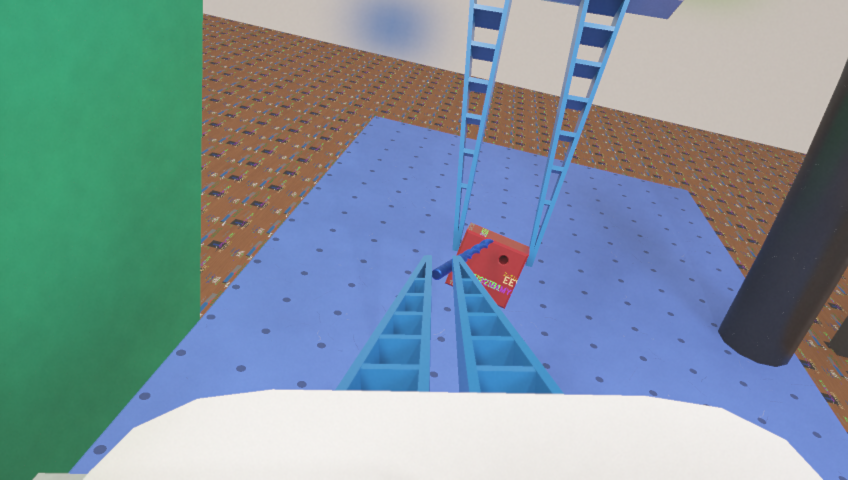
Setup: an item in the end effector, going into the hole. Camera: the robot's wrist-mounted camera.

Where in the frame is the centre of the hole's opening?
(503, 260)

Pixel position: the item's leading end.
(489, 241)

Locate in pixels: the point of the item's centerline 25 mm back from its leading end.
(468, 254)

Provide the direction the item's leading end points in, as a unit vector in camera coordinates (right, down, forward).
[0.42, -0.19, 0.89]

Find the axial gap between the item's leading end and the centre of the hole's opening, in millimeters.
10.9

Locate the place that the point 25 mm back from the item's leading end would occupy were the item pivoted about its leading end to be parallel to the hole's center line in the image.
(483, 256)

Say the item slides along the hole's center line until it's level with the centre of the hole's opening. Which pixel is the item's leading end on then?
(491, 236)

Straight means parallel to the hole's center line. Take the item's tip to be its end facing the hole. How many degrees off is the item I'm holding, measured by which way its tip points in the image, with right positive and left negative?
14°

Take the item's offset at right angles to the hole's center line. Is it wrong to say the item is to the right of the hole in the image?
Yes

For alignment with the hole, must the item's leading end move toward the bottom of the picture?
Yes
